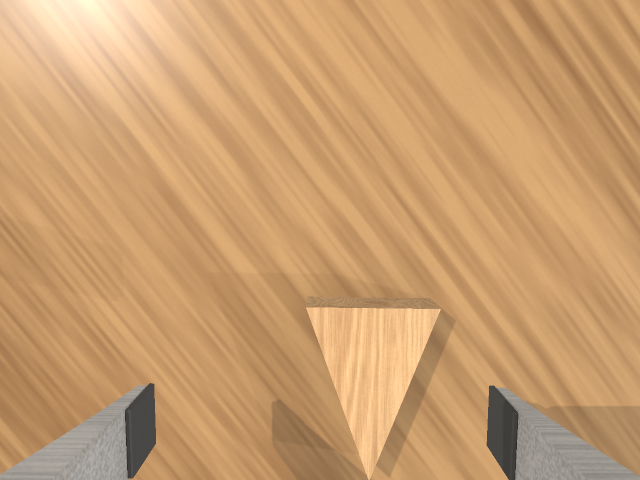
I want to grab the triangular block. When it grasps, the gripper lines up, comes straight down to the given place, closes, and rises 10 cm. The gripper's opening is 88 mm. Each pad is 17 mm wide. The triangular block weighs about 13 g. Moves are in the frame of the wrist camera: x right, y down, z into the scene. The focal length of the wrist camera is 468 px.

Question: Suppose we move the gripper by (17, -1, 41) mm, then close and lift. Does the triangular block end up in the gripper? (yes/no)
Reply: yes

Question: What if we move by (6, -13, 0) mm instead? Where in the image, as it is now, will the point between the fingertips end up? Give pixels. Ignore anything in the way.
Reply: (342, 366)

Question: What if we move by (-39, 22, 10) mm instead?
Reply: (185, 478)

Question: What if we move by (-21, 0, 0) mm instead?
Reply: (240, 414)
